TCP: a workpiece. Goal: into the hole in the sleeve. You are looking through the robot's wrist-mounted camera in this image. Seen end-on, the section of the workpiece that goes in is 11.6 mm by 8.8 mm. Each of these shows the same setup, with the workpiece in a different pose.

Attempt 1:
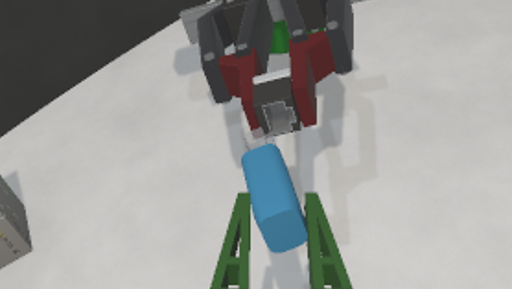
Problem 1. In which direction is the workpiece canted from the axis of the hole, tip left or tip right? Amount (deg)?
8.2° left
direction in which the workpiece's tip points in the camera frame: [-0.13, -0.56, 0.81]

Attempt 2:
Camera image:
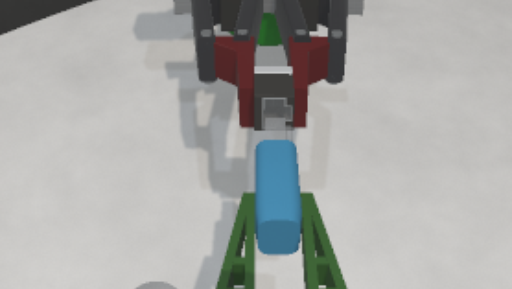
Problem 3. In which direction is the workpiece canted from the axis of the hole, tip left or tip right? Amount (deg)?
0.0°
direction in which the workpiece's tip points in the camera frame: [0.00, -0.67, 0.74]

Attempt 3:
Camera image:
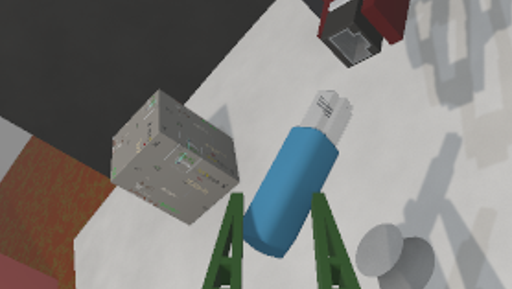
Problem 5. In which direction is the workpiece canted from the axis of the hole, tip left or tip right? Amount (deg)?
13.1° right
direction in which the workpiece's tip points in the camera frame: [0.46, -0.85, 0.25]

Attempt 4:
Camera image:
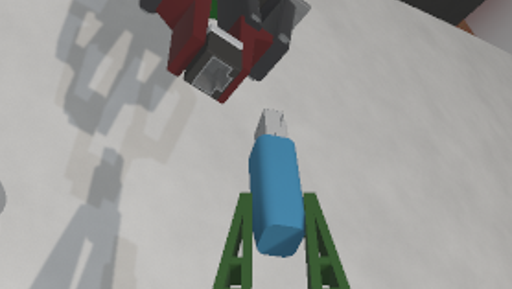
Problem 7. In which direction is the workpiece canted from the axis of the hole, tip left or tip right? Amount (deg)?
3.2° left
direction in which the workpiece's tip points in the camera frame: [-0.05, -0.74, 0.67]

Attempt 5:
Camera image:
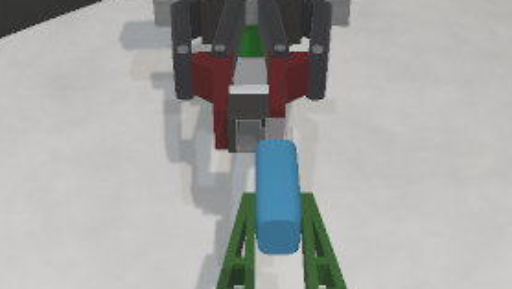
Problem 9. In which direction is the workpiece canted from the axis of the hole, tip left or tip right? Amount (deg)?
0.0°
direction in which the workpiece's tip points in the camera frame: [0.00, -0.67, 0.74]

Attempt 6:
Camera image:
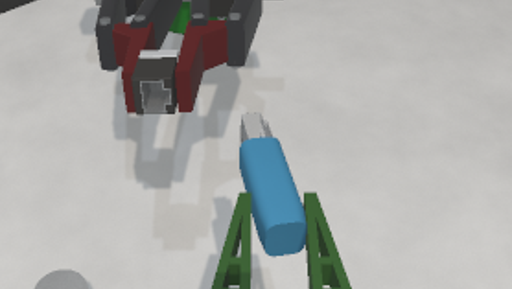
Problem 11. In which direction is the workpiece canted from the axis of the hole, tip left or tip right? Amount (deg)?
11.8° left
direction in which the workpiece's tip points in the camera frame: [-0.20, -0.70, 0.68]

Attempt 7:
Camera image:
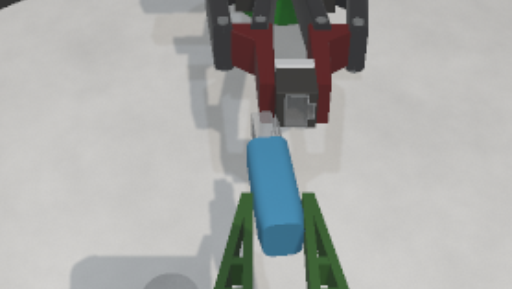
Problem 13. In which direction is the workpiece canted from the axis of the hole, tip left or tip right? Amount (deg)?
6.3° left
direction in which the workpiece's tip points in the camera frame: [-0.11, -0.72, 0.69]

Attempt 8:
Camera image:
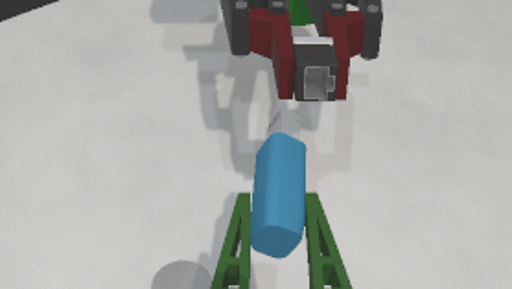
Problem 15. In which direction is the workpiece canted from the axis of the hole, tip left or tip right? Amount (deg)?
4.5° right
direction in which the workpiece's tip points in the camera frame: [0.06, -0.76, 0.65]
